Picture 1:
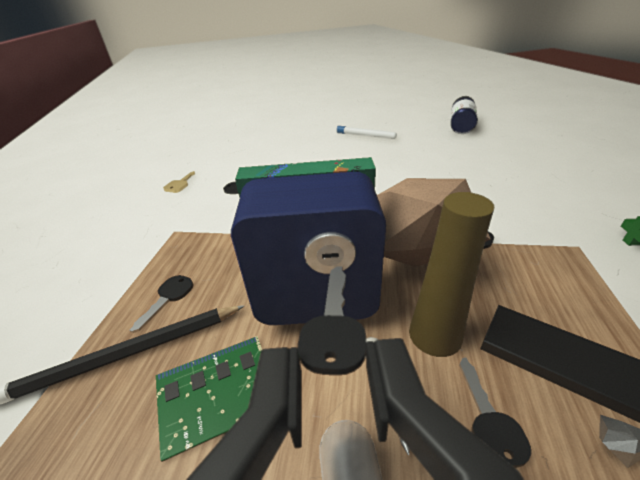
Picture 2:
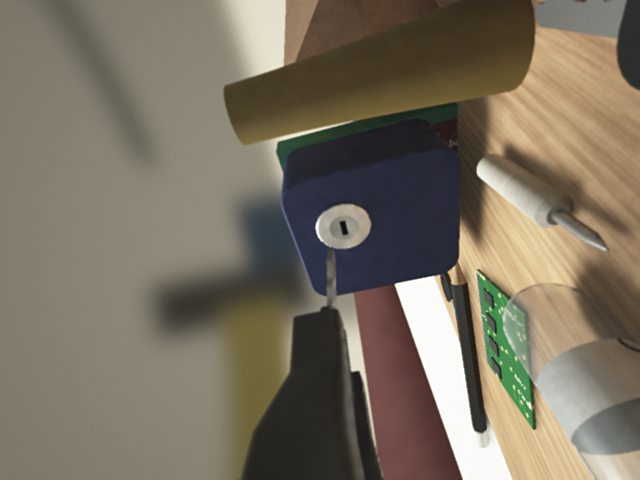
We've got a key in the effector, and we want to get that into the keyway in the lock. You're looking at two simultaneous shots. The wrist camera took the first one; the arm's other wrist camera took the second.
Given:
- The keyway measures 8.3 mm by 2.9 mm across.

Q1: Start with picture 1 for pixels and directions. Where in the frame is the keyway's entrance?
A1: (330, 255)
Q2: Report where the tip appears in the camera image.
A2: (339, 268)
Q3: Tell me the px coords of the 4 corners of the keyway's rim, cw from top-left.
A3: (321, 253), (338, 252), (338, 257), (322, 258)
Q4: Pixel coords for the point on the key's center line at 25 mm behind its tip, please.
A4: (335, 308)
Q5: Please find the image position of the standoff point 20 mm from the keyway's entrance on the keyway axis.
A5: (333, 284)
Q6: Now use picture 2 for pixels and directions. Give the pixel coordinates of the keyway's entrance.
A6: (343, 228)
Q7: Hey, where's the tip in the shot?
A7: (330, 249)
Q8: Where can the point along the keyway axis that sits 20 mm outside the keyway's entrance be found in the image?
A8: (348, 255)
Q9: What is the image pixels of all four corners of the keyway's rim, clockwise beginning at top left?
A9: (339, 221), (345, 220), (348, 234), (342, 235)
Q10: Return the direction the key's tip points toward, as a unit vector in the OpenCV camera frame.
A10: [0.02, -0.74, 0.67]
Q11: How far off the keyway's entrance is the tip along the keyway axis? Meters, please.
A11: 0.0172 m
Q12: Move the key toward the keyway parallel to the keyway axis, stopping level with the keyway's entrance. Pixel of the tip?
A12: (328, 225)
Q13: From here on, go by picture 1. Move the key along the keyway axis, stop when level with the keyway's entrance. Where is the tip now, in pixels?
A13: (336, 244)
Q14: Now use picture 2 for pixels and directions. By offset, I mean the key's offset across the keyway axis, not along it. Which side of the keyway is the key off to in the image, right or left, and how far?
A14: Left, 7.1 mm
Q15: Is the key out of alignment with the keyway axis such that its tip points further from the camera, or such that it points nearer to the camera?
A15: nearer
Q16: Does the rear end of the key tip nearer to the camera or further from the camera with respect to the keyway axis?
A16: further
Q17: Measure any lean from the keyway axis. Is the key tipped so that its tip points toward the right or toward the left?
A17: Its tip points toward the right.
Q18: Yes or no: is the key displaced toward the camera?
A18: Yes
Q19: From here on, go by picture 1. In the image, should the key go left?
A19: Yes
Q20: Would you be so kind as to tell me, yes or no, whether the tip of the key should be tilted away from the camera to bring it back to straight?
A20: No
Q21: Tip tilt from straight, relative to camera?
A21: 6° away from the camera.
